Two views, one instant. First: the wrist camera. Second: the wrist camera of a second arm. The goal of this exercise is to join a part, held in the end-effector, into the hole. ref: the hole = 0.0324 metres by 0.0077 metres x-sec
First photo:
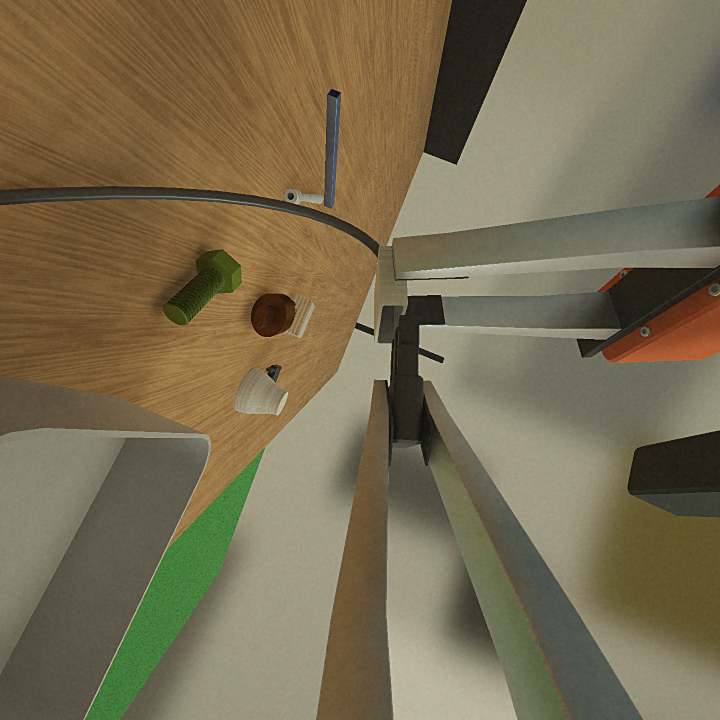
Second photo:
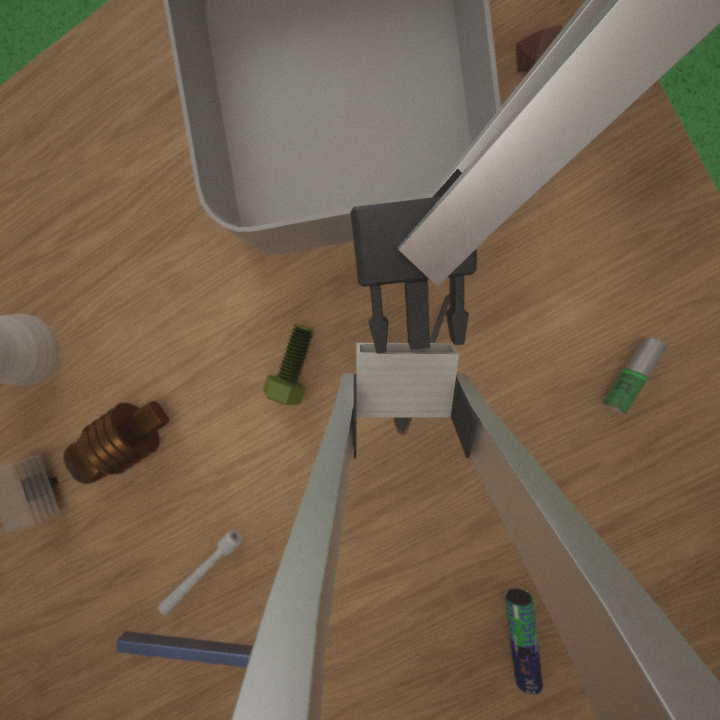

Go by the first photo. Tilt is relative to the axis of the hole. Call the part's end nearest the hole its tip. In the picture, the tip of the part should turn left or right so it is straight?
left
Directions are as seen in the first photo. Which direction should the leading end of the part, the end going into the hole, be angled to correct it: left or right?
left
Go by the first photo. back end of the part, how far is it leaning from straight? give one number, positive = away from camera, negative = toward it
+6°
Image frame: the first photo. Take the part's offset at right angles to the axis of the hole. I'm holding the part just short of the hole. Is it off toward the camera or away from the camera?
It's off toward the camera.
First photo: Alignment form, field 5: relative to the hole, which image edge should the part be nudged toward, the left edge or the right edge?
Left edge
